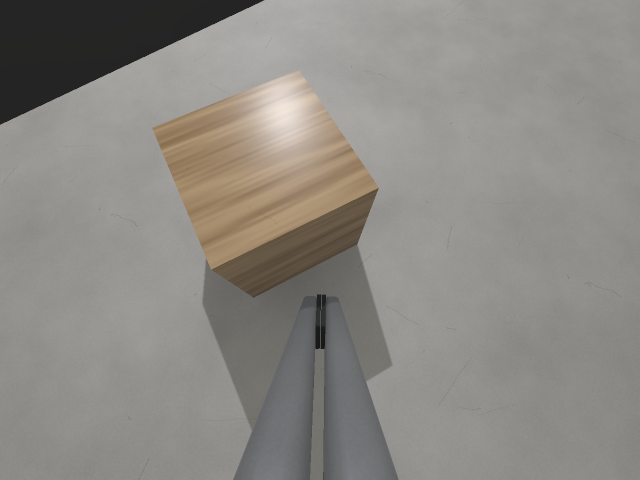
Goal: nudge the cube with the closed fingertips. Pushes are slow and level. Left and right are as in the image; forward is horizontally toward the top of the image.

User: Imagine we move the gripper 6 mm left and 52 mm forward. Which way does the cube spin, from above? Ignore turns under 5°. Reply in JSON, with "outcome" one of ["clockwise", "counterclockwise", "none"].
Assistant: {"outcome": "counterclockwise"}

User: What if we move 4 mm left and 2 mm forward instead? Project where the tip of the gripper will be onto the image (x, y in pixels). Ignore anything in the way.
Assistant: [311, 300]

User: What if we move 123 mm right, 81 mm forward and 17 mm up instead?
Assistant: [590, 121]

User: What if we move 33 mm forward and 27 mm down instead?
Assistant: [320, 249]
